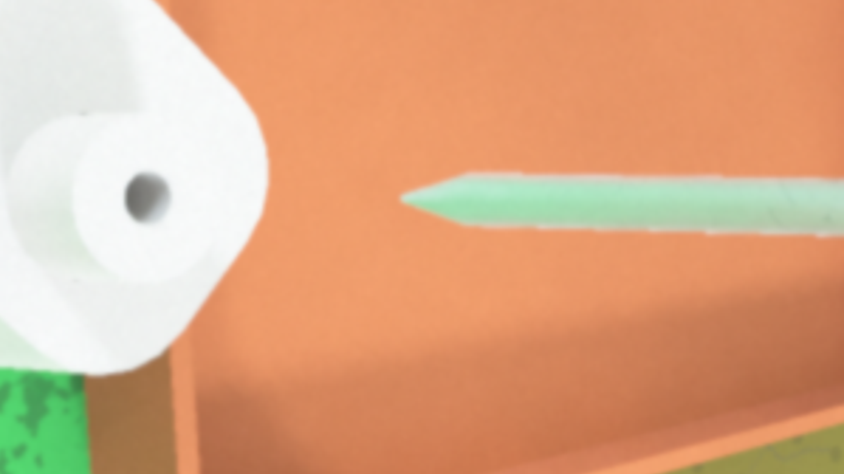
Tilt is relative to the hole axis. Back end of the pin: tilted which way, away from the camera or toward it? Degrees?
Away from the camera, 12°
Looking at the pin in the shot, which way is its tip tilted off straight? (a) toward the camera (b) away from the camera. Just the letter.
a
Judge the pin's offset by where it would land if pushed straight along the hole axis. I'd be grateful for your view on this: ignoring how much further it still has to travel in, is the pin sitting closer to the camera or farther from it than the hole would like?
farther
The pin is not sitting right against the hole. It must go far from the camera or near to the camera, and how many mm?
Near to the camera, by 4 mm.
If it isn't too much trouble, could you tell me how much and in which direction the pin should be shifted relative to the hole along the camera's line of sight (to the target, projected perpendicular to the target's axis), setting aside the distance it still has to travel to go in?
4 mm toward the camera
